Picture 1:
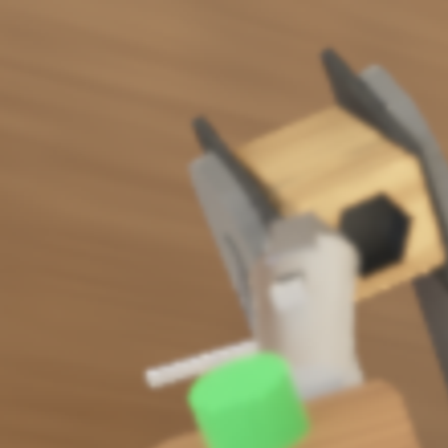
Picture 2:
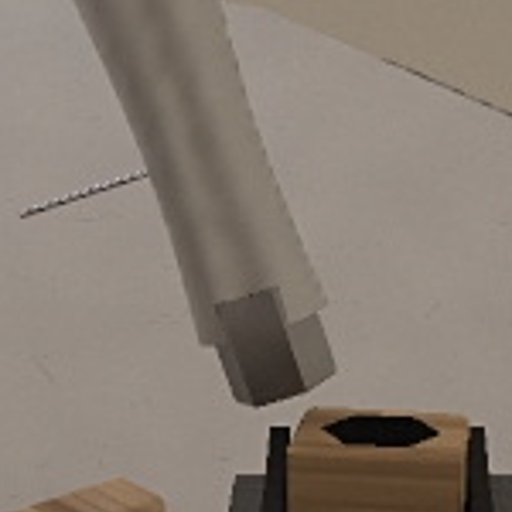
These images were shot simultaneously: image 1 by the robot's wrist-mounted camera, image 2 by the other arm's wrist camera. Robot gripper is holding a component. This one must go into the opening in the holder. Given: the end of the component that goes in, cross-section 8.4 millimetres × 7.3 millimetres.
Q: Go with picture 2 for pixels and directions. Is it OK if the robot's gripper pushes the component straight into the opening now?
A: No. Swing the component's tail end 20° right, pivoting on its tip. Move the component 7.2 mm right and 3.5 mm toward the camera. Then push it straight in.
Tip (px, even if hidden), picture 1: (303, 248)
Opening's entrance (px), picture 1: (373, 235)
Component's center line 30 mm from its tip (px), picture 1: (303, 393)
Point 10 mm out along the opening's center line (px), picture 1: (410, 265)
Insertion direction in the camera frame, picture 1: [-0.32, -0.43, 0.84]
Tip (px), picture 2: (287, 388)
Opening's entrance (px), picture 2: (381, 430)
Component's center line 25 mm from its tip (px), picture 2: (174, 70)
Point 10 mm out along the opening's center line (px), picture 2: (384, 300)
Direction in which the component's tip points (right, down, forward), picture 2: [0.31, 0.90, 0.31]
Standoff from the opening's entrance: 2.2 mm
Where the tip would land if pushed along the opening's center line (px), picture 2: (286, 415)
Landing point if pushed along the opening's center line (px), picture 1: (295, 242)
